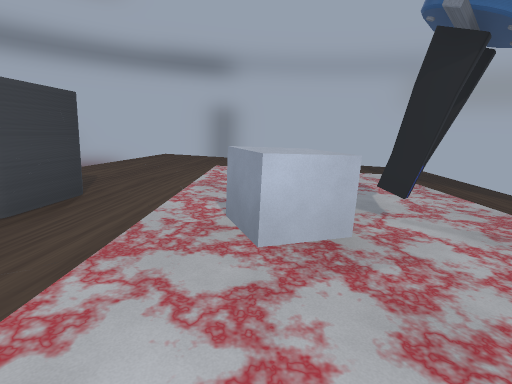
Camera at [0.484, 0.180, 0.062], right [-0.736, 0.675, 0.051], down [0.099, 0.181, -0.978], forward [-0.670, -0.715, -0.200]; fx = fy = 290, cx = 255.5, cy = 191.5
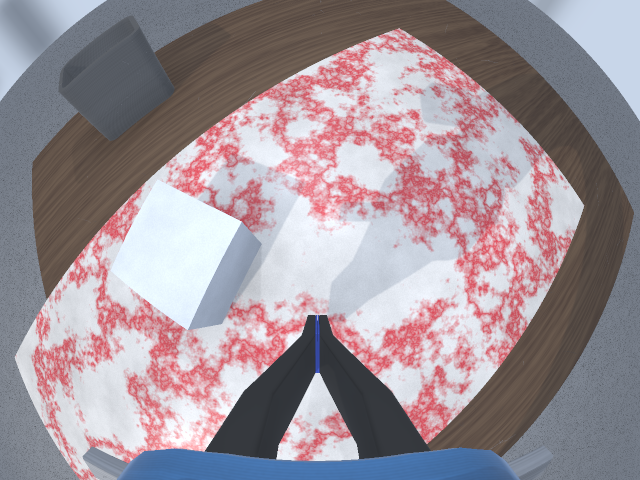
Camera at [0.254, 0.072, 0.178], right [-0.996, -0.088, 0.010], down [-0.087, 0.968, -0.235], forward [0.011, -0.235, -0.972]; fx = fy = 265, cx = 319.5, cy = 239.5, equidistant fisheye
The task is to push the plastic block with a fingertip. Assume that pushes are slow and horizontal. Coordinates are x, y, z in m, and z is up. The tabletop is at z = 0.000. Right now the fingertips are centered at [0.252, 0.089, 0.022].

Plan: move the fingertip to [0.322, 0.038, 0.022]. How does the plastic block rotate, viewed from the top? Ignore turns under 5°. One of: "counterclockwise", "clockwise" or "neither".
counterclockwise

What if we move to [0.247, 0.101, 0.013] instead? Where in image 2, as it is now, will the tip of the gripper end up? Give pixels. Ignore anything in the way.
[323, 350]

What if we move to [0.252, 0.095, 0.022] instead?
[316, 343]
